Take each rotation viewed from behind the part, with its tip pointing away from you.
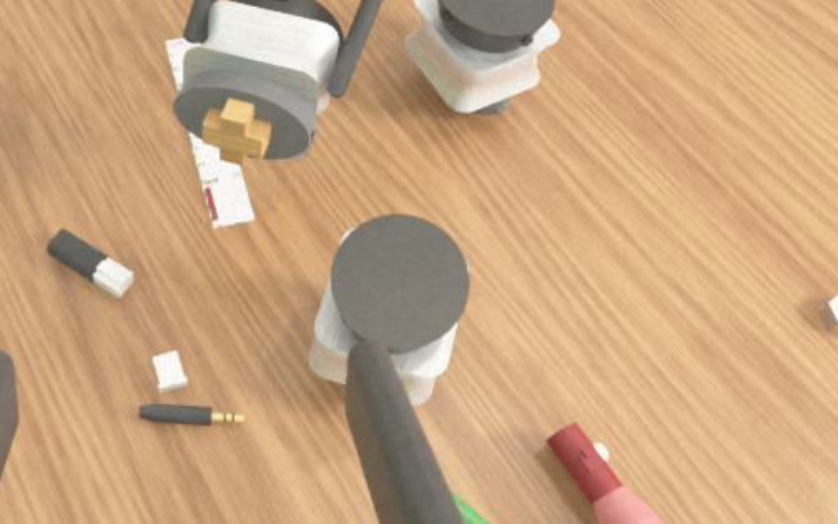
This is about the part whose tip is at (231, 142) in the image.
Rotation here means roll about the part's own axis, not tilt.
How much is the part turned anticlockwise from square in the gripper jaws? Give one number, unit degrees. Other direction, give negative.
-8.6
